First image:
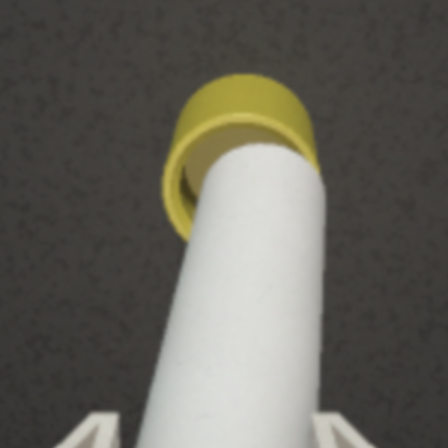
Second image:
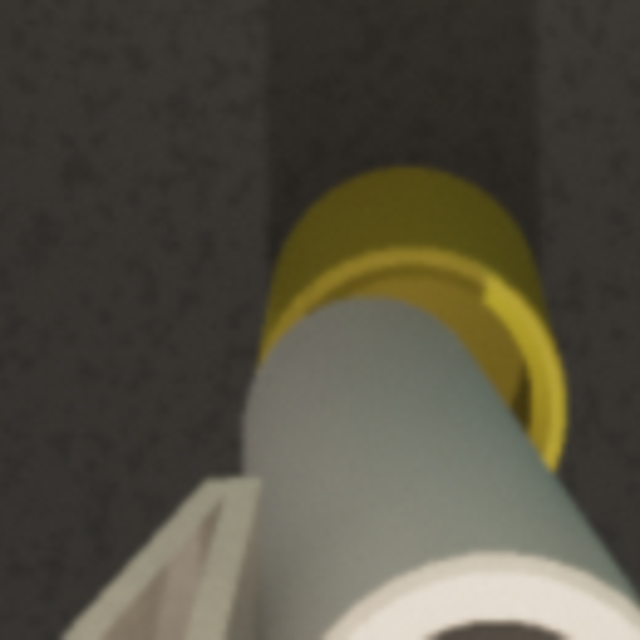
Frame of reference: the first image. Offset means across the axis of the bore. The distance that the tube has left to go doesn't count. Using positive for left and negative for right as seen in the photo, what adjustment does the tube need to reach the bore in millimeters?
+3.8 mm
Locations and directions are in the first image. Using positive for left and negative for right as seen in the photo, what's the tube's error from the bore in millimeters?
-3.8 mm
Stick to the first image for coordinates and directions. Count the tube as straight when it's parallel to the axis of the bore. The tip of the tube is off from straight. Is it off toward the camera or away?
toward
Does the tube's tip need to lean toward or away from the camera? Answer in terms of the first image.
It needs to lean away from the camera.
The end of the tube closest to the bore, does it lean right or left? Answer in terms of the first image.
It leans right.
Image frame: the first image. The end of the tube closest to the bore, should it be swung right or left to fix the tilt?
It should be swung left.
